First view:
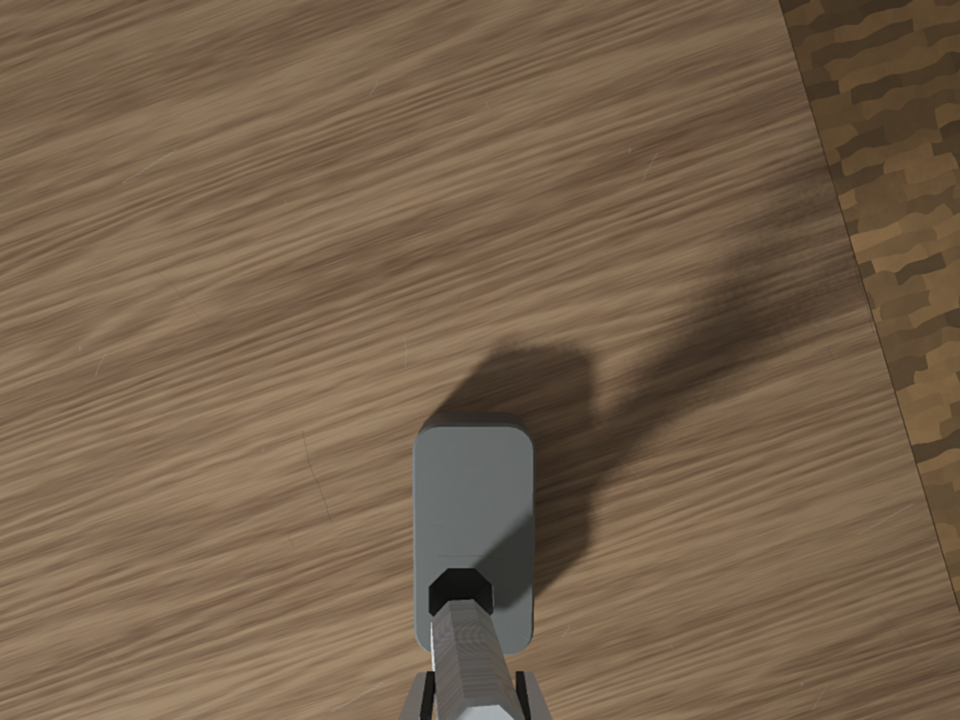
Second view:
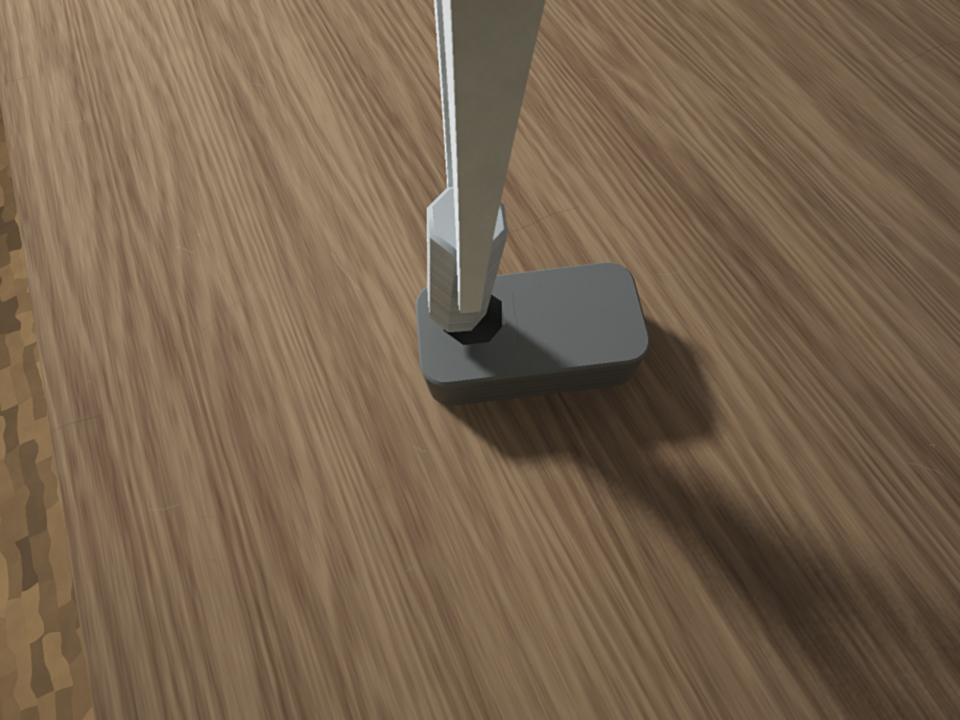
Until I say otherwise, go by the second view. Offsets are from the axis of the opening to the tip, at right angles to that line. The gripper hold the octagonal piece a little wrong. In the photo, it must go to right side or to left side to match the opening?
Right side
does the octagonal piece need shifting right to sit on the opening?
yes
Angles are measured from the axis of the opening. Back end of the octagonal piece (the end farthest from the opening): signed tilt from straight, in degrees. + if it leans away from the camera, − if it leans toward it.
-7.0°
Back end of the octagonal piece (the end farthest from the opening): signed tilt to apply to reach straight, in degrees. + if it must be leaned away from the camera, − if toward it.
7.0°
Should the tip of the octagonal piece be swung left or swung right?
It should be swung right.
